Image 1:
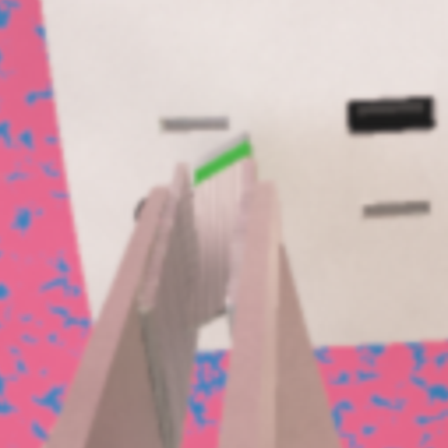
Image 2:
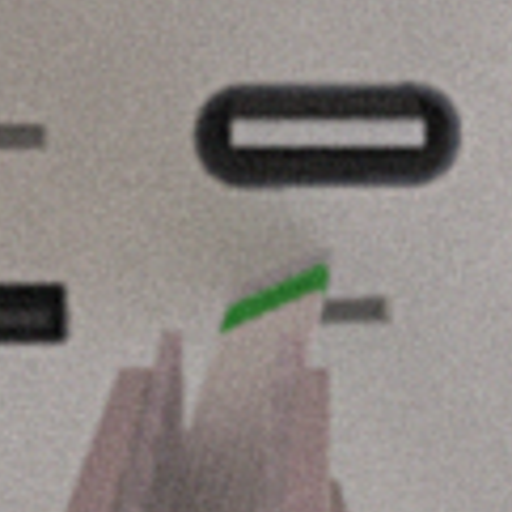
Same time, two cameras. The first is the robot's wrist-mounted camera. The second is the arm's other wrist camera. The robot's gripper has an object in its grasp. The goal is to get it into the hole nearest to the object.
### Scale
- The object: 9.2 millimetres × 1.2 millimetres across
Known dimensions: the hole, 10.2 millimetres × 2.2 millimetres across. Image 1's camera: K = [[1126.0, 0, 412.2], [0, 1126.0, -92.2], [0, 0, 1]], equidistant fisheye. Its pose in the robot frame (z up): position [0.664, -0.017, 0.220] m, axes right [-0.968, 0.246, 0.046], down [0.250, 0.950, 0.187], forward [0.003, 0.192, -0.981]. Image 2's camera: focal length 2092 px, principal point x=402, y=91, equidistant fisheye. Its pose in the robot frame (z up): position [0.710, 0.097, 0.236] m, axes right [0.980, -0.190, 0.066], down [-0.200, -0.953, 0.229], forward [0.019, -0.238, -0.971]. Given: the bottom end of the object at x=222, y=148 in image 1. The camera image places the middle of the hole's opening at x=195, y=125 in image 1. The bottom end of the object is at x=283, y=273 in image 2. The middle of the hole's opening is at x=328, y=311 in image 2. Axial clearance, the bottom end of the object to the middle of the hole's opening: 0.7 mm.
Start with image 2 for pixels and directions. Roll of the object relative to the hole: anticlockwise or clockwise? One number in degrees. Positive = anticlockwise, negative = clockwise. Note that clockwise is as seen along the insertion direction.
+27
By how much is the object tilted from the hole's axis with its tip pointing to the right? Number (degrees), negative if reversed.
+6
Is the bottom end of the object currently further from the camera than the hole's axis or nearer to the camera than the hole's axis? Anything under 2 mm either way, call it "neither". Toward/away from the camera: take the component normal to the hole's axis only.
nearer
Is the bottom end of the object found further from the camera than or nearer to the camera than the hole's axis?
nearer
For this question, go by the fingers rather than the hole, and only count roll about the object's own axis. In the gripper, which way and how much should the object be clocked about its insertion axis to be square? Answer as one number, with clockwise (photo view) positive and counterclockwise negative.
27°
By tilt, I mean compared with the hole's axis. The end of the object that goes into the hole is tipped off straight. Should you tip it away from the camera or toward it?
away
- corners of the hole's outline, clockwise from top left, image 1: x=161, y=119, x=228, y=117, x=230, y=130, x=162, y=133
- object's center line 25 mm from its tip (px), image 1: x=222, y=215
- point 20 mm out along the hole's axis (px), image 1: x=175, y=180
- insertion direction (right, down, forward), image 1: [-0.05, -0.19, 0.98]
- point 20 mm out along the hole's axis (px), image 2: x=336, y=396
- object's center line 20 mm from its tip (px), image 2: x=257, y=364
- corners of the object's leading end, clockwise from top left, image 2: x=233, y=289, x=328, y=245, x=334, y=257, x=239, y=300
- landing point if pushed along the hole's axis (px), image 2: x=283, y=270
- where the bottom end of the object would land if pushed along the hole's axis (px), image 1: x=223, y=146
